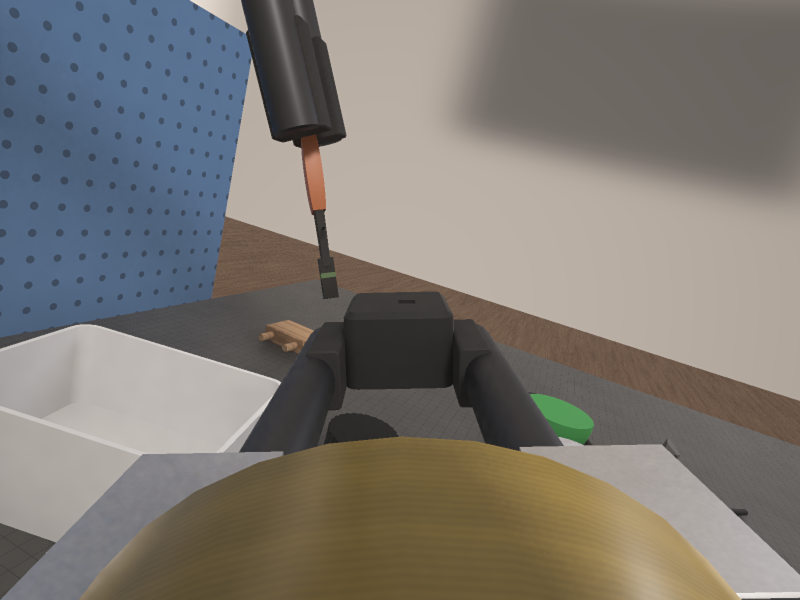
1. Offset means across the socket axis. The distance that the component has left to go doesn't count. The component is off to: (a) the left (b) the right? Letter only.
a
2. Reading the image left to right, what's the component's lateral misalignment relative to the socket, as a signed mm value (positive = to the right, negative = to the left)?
-26.0 mm
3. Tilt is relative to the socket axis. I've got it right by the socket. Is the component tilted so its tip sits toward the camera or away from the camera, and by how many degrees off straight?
Tip toward the camera, 11°
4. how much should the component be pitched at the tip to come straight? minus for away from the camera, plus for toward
-11°
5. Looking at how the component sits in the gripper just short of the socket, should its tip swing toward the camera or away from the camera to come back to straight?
Its tip should swing 11° away from the camera.
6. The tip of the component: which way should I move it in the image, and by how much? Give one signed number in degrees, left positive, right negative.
6°
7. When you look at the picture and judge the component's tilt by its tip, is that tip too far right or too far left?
The tip is too far right.
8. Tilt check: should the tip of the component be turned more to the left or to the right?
left
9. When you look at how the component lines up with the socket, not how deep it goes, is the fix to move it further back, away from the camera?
No
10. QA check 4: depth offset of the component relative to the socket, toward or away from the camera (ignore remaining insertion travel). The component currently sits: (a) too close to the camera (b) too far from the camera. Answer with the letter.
b
